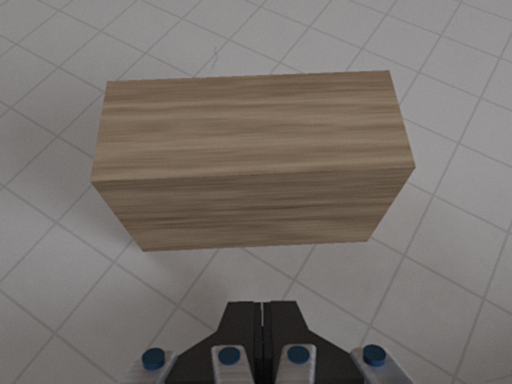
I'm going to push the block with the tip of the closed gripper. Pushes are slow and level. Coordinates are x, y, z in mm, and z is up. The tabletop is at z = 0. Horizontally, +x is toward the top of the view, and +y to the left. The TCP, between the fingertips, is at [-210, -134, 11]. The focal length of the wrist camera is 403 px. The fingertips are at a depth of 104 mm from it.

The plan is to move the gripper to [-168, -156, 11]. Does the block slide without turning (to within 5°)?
No
